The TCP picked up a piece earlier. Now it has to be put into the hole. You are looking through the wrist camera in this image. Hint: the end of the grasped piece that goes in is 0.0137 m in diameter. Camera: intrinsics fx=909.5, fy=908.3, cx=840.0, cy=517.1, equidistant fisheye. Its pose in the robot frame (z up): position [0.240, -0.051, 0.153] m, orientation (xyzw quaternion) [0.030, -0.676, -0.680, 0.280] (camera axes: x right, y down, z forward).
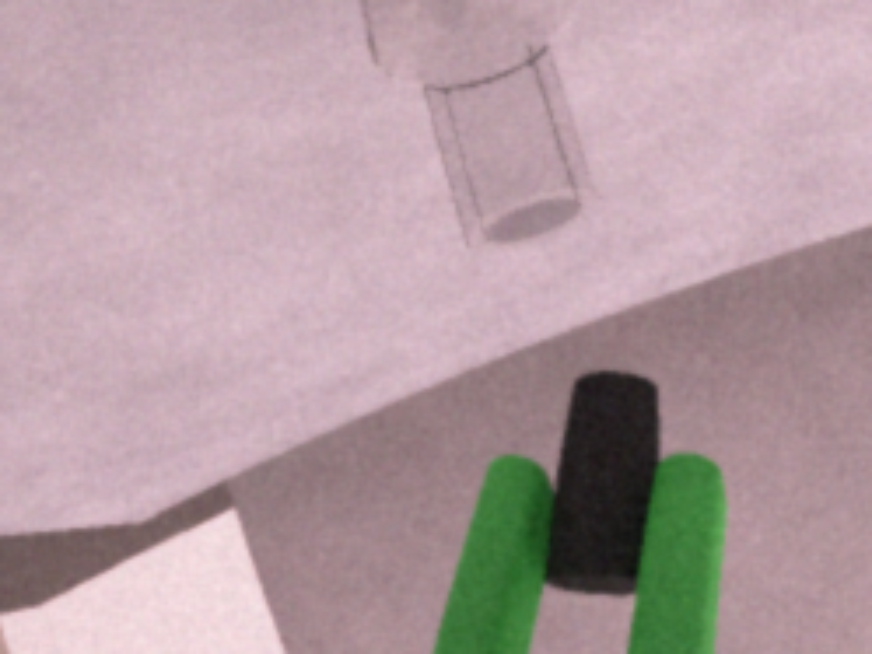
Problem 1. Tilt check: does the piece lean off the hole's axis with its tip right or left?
right

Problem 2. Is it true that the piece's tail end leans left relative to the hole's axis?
yes

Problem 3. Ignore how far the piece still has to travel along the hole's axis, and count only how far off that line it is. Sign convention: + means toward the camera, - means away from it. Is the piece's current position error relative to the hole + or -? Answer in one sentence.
The error is +.

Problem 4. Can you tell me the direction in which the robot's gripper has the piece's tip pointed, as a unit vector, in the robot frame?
[-0.43, 0.15, -0.89]

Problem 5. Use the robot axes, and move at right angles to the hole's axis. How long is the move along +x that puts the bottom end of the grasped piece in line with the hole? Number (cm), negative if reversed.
0.28

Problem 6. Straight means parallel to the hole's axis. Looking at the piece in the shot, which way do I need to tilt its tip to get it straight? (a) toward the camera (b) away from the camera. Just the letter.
a

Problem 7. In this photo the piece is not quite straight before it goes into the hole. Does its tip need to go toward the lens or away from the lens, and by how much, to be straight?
Toward the lens, 16°

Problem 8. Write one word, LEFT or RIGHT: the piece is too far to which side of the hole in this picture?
RIGHT

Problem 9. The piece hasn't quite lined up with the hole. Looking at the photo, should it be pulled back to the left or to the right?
It should be pulled back to the left.

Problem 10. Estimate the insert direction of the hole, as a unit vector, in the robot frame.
[0.00, 0.00, -1.00]
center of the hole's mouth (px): (532, 221)
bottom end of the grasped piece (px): (616, 388)
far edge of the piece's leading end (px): (616, 403)
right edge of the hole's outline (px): (580, 204)
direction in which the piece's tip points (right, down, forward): [0.00, -0.97, 0.25]
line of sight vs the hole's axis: 71 degrees
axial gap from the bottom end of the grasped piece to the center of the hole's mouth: 2.70 cm
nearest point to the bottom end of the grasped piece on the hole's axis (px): (591, 400)
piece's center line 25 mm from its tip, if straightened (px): (680, 565)
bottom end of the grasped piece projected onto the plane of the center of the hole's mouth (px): (555, 205)
